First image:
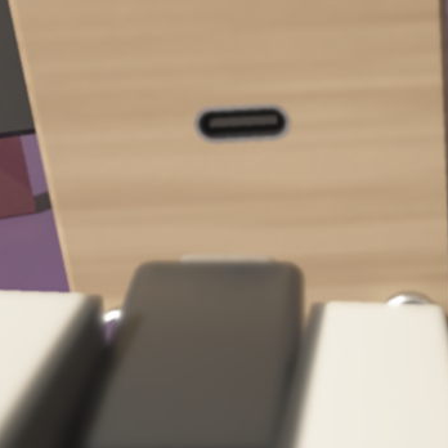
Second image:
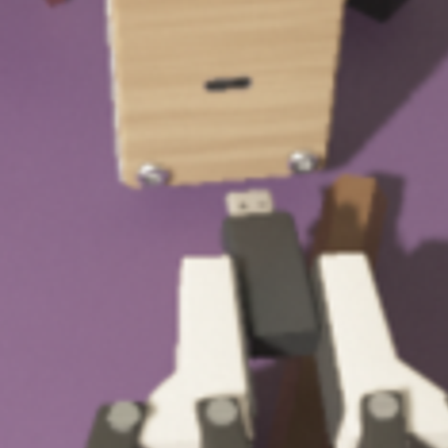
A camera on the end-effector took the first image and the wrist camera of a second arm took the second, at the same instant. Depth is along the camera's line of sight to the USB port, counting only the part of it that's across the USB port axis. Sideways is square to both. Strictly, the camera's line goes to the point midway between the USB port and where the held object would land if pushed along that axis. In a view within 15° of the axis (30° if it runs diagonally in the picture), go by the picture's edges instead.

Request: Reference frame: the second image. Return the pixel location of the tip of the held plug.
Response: (248, 195)
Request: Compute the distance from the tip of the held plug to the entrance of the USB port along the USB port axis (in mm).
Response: 22.2
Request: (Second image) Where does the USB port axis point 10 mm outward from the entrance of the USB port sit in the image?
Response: (235, 123)
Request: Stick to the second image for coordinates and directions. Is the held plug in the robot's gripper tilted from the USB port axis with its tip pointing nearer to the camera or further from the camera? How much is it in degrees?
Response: 1° nearer
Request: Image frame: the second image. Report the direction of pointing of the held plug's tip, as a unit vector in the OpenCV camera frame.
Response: [-0.19, -0.82, 0.54]
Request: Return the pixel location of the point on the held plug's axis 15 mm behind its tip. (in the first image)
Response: (212, 352)
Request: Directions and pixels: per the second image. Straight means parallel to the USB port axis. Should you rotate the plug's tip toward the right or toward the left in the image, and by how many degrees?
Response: Toward the right, 3°
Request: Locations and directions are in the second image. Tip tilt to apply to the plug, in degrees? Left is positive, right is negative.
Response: -3°
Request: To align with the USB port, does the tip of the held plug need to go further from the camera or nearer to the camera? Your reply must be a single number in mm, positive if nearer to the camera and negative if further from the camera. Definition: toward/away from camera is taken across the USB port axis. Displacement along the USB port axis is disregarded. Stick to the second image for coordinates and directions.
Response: +5.9
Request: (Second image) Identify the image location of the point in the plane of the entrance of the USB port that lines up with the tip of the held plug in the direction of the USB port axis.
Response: (232, 105)
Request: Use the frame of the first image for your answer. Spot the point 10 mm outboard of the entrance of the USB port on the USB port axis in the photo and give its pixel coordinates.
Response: (229, 155)
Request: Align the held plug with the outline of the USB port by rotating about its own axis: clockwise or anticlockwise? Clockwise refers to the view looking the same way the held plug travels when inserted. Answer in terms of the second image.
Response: anticlockwise
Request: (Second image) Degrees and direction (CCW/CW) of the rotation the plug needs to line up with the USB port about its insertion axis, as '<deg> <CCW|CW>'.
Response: 5 CCW
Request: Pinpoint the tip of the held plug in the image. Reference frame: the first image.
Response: (228, 266)
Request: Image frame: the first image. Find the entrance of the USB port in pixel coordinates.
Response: (242, 123)
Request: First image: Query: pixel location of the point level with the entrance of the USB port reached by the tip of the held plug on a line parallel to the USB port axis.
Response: (257, 178)
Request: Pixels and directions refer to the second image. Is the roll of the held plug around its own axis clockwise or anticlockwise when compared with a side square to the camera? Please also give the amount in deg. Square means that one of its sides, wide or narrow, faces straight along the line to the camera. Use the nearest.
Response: Unclear from this view: somewhere between 22° clockwise and 6° anticlockwise. A closer look or another angle would help.
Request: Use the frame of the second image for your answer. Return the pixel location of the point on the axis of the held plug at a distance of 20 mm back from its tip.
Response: (270, 283)
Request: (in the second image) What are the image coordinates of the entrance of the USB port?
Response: (228, 84)
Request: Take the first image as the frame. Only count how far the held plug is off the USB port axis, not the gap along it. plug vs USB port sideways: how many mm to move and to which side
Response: 3.3 mm, left
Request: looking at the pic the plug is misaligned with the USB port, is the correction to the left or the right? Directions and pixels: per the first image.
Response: to the left
